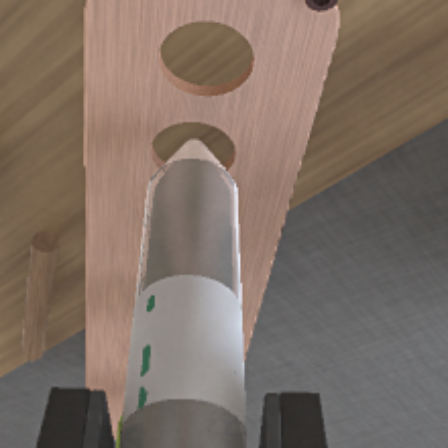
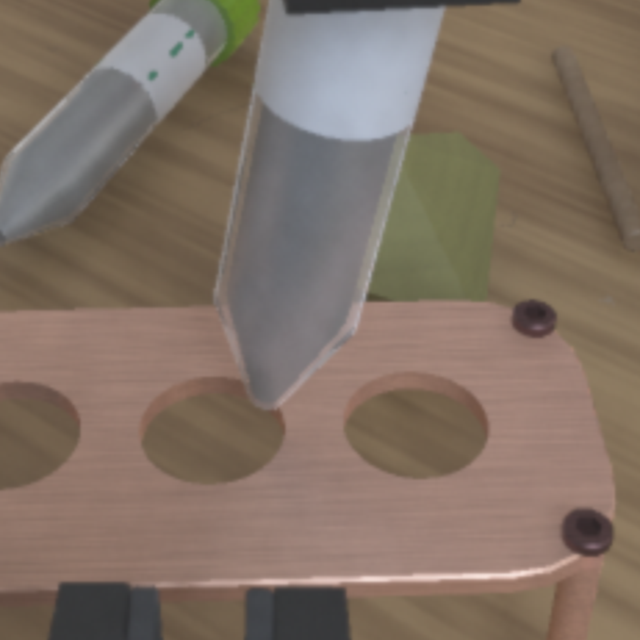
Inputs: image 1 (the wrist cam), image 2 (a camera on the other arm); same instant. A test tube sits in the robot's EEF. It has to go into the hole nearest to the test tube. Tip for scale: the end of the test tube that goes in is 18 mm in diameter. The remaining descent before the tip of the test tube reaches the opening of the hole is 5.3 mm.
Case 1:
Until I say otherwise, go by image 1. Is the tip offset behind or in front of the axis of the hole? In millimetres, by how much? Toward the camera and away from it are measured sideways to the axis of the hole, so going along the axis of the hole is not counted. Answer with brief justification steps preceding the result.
Image 1: tip at [194, 147], hole at [193, 153]
Image 2: tip at [265, 396], hole at [212, 428]
Let g be the gap along the axis, d the offset away from image 1's camera, and s the offset to the right in image 1
s ≈ 0.1 mm
In image 1 it looks -1.2 mm out along the axis: 0.72 g + 0.7 d = -1.2
In image 2 it looks 7.1 mm across the axis (right is positive): -1.0 d + 0.02 s = 7.1
Solving: g = 5.2 mm, d = -7.1 mm
Final answer: 7.1 mm in front
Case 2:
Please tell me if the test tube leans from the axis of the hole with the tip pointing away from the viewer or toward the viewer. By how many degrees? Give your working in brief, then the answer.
If it were straight, the test tube would be seen about 45° from end-on
It's seen about 35° from end-on
Its rear end leans 45 - 35 = 10° toward the viewer, so its tip points away from the viewer
Final answer: 10° away
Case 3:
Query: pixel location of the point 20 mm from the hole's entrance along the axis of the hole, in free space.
[189, 221]
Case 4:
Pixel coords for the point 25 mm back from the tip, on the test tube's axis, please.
[191, 224]
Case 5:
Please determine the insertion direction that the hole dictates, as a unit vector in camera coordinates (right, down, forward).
[0.01, -0.74, 0.67]
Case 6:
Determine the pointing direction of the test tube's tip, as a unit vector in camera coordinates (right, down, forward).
[-0.01, -0.62, 0.79]
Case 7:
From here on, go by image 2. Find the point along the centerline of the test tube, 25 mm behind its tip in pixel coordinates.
[299, 249]
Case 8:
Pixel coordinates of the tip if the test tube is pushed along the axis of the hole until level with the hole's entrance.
[266, 425]
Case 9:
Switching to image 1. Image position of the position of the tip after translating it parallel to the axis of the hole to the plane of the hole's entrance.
[195, 130]
